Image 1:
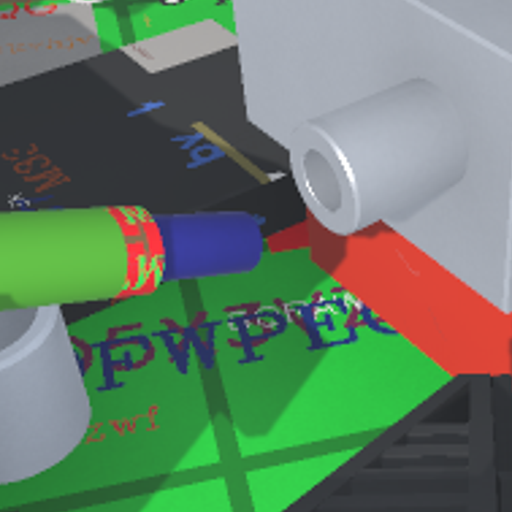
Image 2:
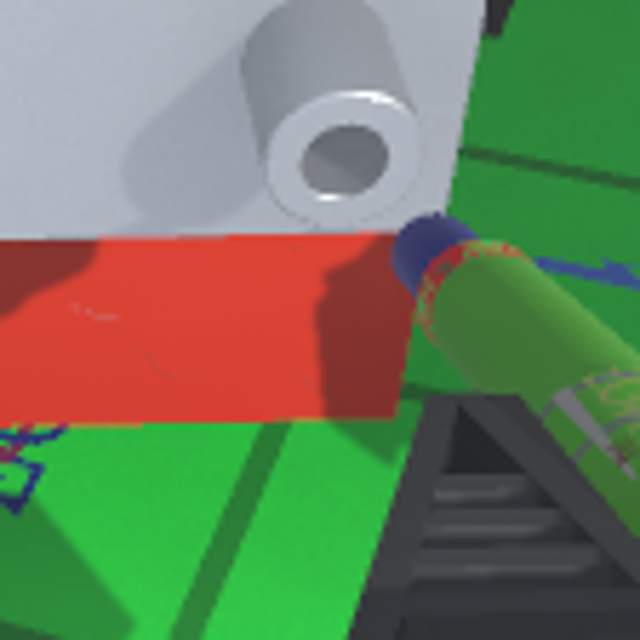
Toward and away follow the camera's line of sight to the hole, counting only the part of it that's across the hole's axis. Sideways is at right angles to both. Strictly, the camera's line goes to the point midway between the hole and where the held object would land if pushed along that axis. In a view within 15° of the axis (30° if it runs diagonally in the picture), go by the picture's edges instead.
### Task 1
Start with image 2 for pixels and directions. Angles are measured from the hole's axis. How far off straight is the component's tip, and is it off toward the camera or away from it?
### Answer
20°, away from the camera
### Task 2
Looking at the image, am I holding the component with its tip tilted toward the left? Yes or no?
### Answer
Yes
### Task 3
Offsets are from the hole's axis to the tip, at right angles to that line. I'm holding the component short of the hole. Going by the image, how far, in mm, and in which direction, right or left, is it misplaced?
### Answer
4.5 mm, right
